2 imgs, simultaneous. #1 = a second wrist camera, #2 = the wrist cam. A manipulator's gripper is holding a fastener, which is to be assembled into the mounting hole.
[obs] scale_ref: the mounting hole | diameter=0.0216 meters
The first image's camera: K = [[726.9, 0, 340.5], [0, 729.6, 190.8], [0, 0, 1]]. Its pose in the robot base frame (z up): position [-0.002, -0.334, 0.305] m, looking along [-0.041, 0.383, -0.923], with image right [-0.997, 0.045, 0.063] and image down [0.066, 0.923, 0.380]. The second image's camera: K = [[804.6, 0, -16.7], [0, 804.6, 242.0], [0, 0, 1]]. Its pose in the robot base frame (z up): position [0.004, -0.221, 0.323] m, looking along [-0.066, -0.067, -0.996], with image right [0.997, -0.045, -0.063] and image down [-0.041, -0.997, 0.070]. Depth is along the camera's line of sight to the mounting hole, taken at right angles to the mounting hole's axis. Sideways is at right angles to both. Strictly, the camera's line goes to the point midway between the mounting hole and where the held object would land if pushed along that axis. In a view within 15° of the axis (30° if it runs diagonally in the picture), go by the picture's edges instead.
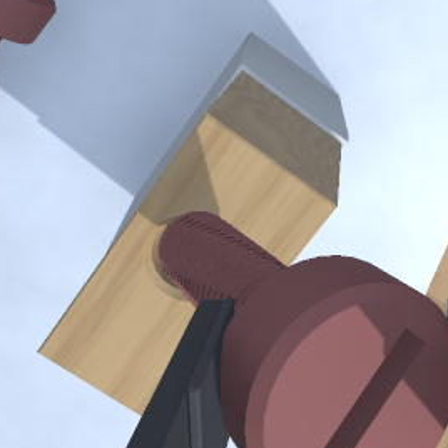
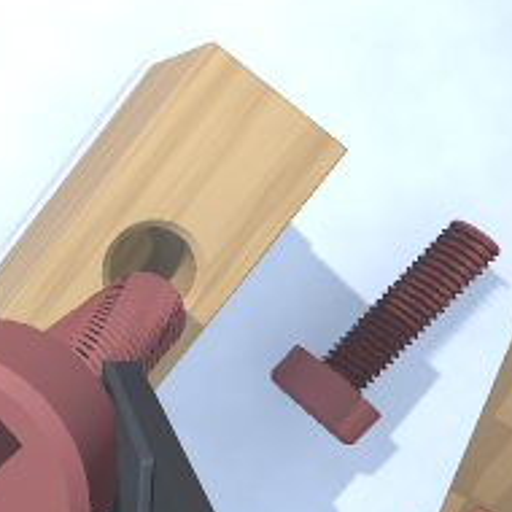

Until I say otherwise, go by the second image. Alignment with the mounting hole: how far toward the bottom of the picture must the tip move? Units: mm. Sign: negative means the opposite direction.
-7.7
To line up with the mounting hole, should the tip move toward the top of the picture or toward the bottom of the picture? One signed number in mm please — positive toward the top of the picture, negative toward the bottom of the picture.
+7.7
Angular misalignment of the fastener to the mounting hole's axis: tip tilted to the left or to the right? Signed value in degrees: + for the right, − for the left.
+29
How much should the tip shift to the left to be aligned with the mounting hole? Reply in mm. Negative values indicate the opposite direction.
-4.2
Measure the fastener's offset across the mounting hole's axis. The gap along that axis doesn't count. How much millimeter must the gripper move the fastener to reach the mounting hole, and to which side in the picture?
4.2 mm to the right
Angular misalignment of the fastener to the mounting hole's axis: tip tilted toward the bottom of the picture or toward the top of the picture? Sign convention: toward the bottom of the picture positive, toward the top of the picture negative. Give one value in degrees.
-5
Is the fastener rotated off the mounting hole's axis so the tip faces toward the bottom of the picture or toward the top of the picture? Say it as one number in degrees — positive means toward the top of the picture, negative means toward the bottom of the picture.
+5
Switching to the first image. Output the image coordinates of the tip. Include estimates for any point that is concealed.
[195, 247]
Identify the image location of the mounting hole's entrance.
[189, 259]
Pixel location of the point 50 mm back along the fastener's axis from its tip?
[270, 316]
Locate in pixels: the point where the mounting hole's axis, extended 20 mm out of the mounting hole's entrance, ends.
[171, 293]
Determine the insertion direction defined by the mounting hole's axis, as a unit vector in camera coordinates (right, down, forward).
[0.02, -0.32, 0.95]
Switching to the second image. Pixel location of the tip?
[144, 311]
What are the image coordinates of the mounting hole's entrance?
[154, 271]
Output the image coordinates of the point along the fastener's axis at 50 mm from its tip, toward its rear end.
[61, 386]
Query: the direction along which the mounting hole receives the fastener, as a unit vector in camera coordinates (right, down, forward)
[-0.02, -0.13, 0.99]
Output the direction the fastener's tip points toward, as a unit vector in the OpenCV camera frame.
[0.47, -0.20, 0.86]
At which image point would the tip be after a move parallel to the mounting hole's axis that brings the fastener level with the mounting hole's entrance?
[136, 303]
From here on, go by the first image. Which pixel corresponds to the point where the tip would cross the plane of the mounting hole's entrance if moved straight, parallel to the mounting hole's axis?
[202, 233]
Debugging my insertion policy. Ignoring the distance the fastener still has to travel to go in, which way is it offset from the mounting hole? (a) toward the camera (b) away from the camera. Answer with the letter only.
a
